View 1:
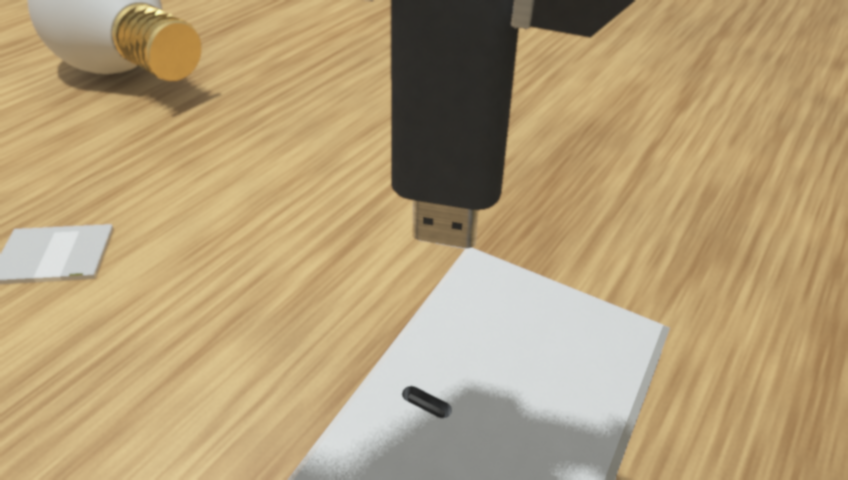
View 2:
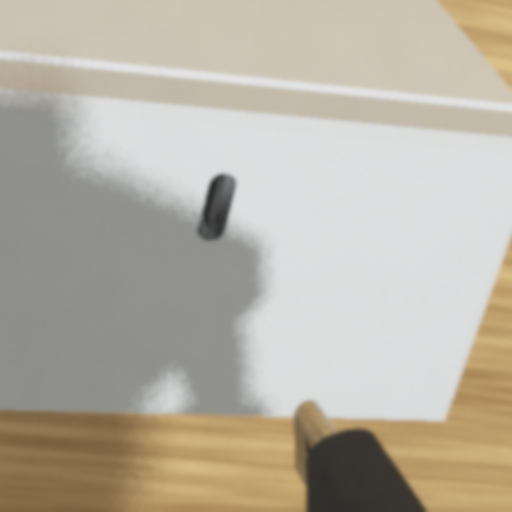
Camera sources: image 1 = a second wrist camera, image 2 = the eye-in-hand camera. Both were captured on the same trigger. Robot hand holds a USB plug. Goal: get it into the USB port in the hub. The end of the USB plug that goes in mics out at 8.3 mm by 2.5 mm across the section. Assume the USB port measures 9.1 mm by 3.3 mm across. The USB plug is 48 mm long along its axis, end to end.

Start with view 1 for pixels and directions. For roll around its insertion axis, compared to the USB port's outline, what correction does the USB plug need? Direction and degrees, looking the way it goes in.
Clockwise 14.3°

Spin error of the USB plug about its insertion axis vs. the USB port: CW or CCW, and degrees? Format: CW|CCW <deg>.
CCW 14.3

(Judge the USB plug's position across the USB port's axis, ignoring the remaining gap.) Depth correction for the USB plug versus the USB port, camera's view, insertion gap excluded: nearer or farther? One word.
nearer

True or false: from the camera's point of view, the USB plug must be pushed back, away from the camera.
False

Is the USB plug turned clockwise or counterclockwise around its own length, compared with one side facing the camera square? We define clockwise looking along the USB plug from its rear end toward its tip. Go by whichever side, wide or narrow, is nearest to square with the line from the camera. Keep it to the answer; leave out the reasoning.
Clockwise

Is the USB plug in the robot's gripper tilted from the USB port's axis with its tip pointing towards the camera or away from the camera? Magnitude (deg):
Towards, 9.1°

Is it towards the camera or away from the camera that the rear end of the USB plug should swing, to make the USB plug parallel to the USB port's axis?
Towards
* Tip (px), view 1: (443,240)
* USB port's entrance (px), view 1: (426,401)
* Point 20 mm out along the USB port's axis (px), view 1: (431,323)
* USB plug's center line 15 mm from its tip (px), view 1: (449,131)
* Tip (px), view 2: (306,435)
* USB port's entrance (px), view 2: (217,207)
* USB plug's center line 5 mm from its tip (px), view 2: (329,473)
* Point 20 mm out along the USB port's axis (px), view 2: (256,319)
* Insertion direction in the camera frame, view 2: [-0.22, -0.43, 0.88]
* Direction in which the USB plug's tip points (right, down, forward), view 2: [-0.36, -0.37, 0.86]
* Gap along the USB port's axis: 35.4 mm
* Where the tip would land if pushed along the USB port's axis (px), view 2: (226,212)
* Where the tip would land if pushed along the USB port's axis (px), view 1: (433,397)
